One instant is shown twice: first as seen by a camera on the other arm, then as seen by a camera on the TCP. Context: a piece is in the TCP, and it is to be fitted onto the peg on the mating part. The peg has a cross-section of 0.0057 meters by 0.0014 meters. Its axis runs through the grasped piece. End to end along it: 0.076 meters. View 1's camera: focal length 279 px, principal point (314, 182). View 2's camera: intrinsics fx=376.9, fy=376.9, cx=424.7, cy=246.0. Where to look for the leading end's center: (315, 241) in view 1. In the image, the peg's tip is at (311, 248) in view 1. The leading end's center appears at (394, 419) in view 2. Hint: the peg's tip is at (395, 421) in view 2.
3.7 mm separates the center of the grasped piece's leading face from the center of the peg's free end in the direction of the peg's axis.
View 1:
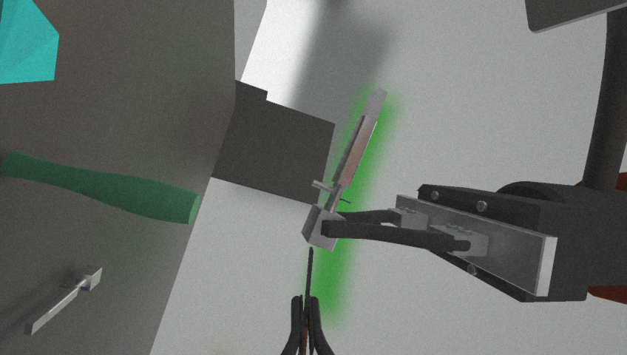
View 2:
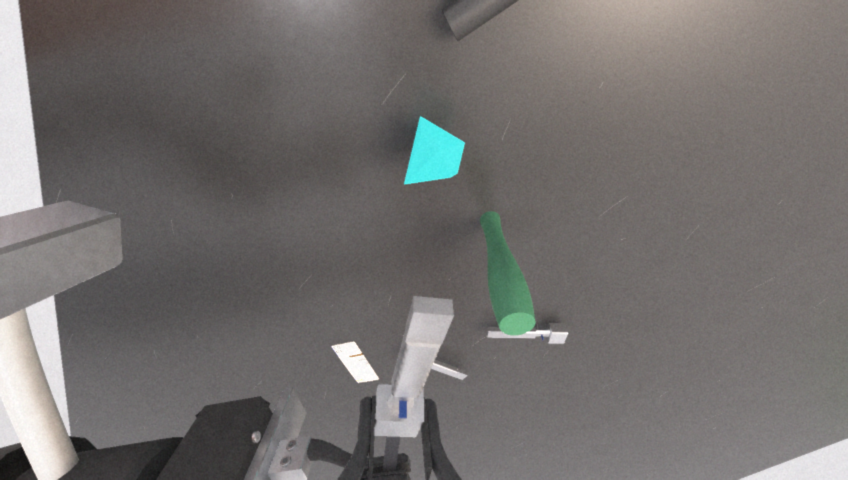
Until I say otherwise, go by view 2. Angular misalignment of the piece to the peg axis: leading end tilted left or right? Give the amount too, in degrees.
Left, 4°
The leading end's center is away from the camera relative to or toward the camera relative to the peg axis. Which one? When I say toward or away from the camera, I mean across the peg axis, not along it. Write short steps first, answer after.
View 2: leading end at (394, 419), peg at (395, 421)
View 1: leading end at (315, 241), peg at (311, 248)
Let g be the gap along the axis, d the offset away from view 2's camera, and s the offset to the right in view 2
s ≈ -0.3 mm
In view 2 it looks 0.9 mm out along the axis: 0.62 g + 0.78 d = 0.9
In view 1 it looks 3.4 mm out along the axis: 0.94 g - 0.03 d + 0.34 s = 3.4
Solving: g = 3.7 mm, d = -1.8 mm
Answer: Toward
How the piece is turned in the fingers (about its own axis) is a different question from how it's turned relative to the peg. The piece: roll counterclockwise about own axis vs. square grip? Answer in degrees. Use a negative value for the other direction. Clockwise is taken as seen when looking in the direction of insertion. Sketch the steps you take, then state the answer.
Across its leading end, its midline runs from (372, 418) to (416, 420)
Square in the fingers, that would run from (372, 418) to (416, 419)
So it's rolled about 1° clockwise
Answer: -1
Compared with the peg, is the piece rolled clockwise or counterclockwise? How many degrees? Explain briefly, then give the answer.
Across its leading end, its midline runs from (372, 418) to (416, 420)
Matched to the peg, that would run from (373, 416) to (416, 422)
So it's rolled about 5° counterclockwise
Answer: Counterclockwise, 5°
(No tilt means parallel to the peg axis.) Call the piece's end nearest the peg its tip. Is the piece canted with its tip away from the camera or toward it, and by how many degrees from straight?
Tip away from the camera, 18°
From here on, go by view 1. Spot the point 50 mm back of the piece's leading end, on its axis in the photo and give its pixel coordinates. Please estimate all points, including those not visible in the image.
(357, 143)
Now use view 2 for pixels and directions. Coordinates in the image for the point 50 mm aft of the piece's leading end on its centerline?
(416, 356)
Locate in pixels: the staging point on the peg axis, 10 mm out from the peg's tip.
(397, 404)
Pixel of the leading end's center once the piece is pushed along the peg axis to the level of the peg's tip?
(394, 425)
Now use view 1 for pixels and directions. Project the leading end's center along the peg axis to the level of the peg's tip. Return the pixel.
(315, 249)
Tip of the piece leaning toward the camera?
Yes
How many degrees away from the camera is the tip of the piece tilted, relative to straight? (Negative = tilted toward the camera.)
-7°
